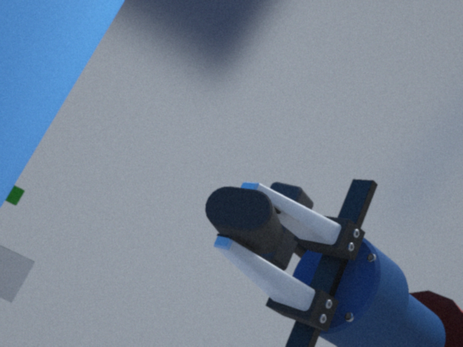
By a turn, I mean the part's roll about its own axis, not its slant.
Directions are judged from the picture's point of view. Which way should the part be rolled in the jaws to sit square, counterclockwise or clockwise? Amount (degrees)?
clockwise, 12.1°
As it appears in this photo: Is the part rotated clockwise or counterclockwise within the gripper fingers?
counterclockwise
